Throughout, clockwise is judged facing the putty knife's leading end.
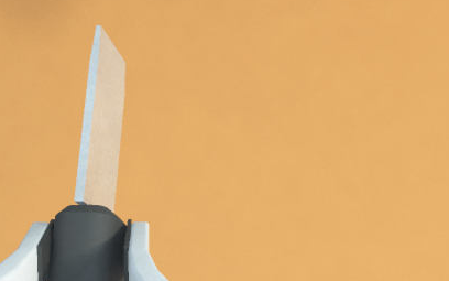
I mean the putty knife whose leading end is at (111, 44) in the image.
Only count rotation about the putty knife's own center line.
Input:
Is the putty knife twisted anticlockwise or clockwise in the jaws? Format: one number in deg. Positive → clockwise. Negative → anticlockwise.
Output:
15.8
